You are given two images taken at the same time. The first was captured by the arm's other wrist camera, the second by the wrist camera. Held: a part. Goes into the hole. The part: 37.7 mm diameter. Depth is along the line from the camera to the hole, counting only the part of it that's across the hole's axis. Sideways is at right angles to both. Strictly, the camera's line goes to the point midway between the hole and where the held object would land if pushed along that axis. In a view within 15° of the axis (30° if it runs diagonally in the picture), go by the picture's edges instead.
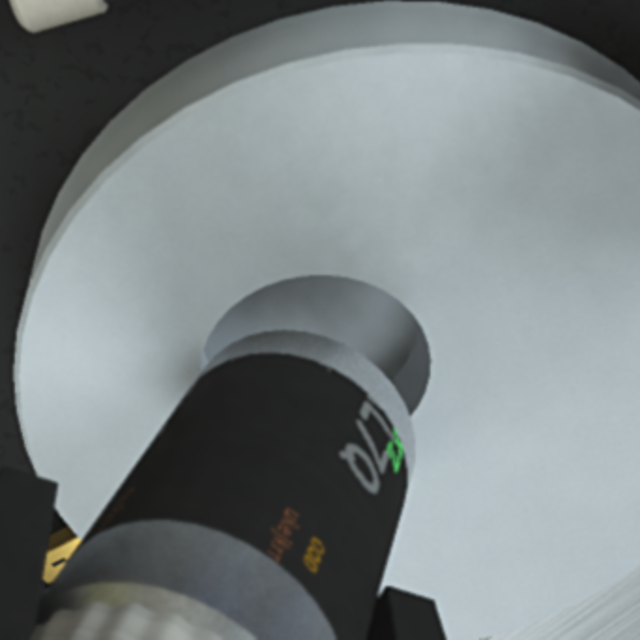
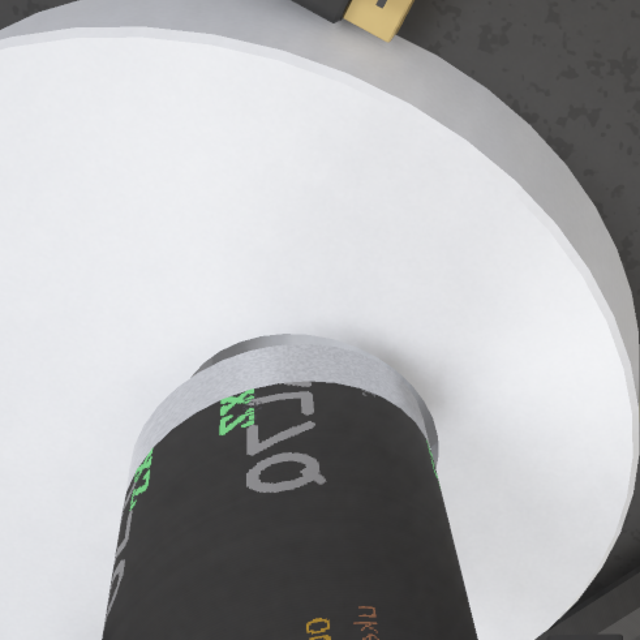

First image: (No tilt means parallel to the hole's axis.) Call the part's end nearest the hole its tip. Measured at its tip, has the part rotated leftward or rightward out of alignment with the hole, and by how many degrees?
Rightward, 17°

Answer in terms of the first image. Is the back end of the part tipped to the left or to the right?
left

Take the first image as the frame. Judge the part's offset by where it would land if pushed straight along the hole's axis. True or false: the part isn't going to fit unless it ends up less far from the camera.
True

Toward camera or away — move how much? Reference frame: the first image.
4.8 mm toward the camera.

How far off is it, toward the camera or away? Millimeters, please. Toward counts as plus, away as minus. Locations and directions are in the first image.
-4.8 mm

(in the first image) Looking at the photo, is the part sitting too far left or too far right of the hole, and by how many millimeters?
Too far left, 3.4 mm

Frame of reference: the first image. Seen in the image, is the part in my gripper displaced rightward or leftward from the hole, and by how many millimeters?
Leftward, 3.4 mm

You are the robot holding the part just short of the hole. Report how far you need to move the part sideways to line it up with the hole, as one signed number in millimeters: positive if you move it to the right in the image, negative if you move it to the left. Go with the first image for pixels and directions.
+3.4 mm

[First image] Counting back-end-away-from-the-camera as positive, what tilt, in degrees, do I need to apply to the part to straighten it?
12 degrees
